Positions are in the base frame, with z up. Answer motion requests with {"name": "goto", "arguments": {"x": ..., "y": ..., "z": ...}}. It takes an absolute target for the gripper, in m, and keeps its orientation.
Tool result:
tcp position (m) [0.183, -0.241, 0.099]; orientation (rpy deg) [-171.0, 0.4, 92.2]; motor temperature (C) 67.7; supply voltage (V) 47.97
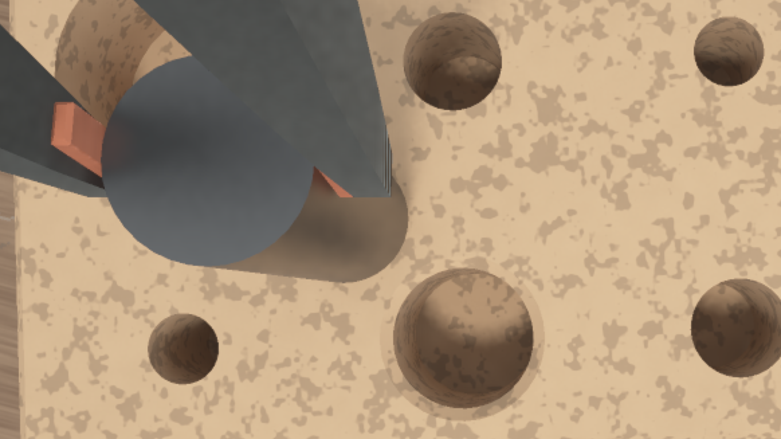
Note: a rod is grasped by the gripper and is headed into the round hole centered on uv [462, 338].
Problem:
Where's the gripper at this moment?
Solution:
[0.183, -0.241, 0.099]
